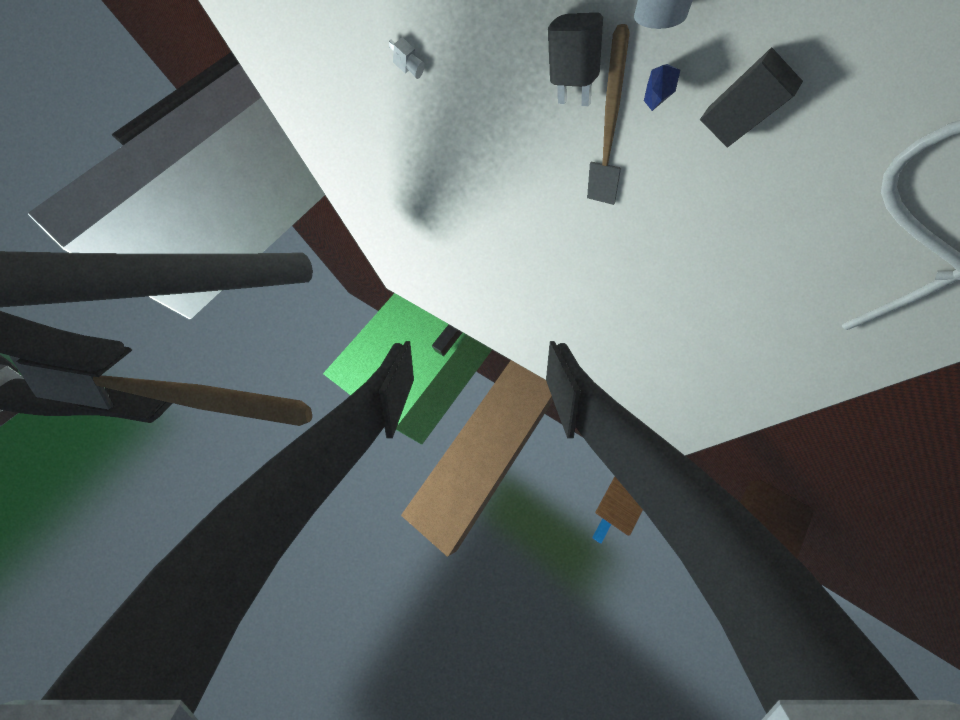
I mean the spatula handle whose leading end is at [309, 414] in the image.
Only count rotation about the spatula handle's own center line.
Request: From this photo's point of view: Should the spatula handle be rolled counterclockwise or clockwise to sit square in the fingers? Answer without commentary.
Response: counterclockwise

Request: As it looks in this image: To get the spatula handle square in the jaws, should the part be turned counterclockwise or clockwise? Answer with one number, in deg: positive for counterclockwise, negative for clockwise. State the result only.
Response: 18

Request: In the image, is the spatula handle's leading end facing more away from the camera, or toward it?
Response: toward
